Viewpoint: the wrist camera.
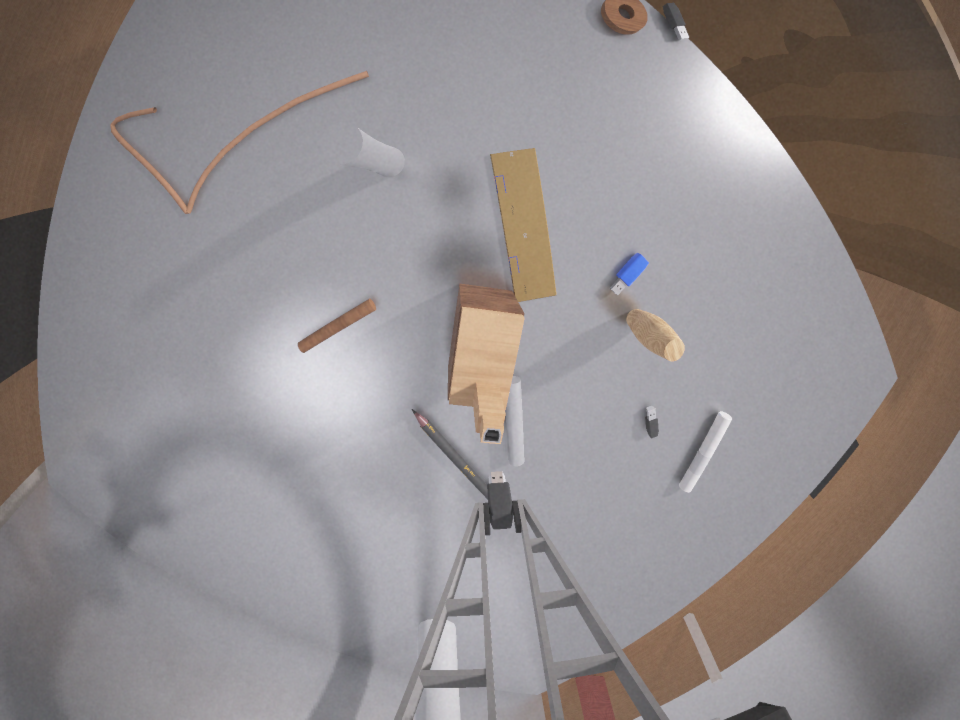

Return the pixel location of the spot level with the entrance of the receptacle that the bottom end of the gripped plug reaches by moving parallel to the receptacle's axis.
[490, 432]
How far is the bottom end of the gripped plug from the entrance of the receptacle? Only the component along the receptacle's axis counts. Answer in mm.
40 mm
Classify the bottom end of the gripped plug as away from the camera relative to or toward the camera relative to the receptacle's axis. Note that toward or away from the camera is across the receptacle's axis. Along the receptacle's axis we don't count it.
toward
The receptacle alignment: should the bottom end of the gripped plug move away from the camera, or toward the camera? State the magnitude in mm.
away, 2 mm
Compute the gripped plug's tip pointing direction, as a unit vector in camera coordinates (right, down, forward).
[-0.03, -0.30, 0.95]
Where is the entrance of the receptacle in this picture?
[492, 435]
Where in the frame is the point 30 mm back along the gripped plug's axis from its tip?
[501, 515]
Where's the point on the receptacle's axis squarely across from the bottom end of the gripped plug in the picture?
[499, 480]
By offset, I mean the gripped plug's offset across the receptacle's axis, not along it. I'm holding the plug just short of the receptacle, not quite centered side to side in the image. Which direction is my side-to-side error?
Leftward.
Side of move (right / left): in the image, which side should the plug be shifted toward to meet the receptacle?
Right
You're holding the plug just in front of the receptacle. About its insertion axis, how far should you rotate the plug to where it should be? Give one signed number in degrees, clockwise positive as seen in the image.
+12°
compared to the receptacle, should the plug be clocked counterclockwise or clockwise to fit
clockwise
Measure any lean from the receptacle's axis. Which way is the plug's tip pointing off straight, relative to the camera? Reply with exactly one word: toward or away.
away
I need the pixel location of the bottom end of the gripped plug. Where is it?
[496, 477]
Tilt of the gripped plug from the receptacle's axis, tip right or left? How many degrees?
right, 1°
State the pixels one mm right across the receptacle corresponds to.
1.7
